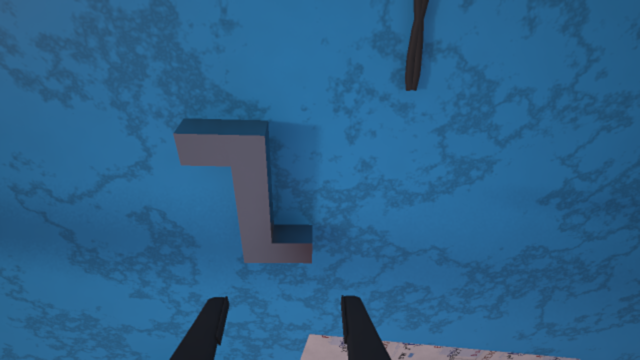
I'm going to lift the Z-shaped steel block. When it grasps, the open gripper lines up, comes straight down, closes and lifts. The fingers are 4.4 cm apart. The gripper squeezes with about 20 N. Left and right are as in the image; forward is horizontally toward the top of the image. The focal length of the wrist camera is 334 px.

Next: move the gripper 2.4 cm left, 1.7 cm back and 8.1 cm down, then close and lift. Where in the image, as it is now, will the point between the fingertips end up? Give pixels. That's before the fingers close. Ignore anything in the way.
[256, 201]

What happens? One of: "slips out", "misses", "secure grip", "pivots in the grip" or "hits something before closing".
secure grip
